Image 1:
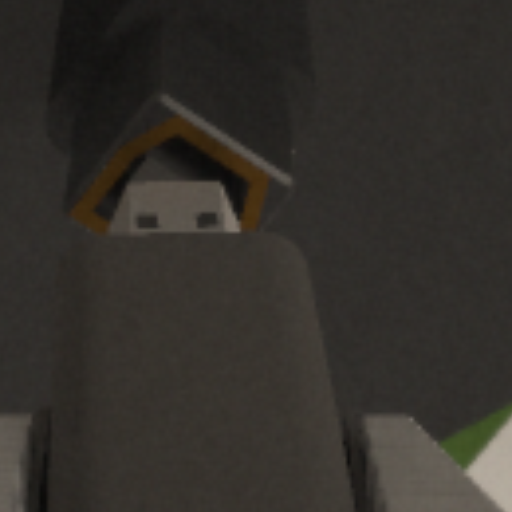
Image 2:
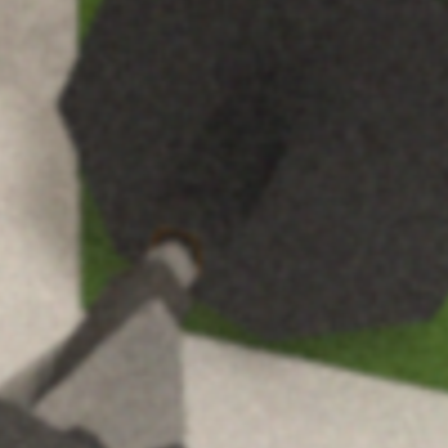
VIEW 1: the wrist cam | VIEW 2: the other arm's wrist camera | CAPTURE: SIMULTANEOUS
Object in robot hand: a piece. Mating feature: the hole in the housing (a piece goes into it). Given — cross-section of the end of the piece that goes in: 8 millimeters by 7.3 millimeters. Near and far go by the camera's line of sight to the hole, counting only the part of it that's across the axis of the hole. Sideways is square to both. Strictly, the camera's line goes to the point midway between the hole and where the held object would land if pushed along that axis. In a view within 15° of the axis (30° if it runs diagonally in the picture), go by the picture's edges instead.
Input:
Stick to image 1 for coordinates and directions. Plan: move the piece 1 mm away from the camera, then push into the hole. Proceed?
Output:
Not yet. That move goes the wrong way. Tilt the piece's back end 3 degrees left and 2 degrees away from the camera, pivoting on its tip. Turn it 36 degrees clockwise, as seen from its back end. Move the piece 1 mm toward the camera. Then slide it straight in.
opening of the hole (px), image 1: [179, 201]
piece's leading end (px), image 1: [173, 234]
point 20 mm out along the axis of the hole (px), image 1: [176, 376]
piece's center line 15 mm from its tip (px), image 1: [183, 357]
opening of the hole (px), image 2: [176, 250]
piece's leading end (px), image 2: [171, 262]
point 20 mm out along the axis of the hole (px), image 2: [141, 305]
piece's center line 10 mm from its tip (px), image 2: [154, 286]
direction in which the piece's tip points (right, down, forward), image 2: [0.37, -0.35, 0.86]
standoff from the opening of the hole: 3 mm
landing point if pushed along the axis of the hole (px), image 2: [176, 253]
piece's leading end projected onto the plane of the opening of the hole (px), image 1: [174, 209]
